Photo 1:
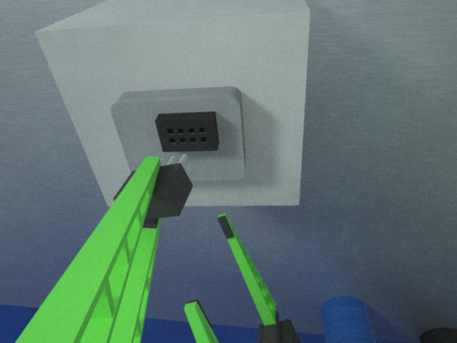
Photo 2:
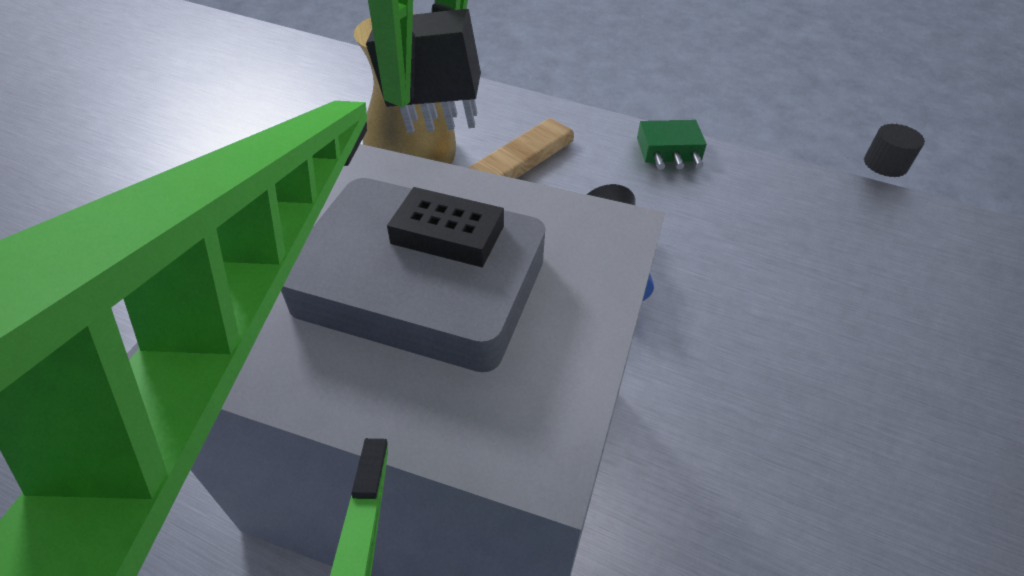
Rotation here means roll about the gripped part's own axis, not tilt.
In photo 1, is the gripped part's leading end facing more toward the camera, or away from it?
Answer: away

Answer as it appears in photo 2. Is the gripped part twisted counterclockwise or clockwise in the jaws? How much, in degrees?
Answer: 22° counterclockwise
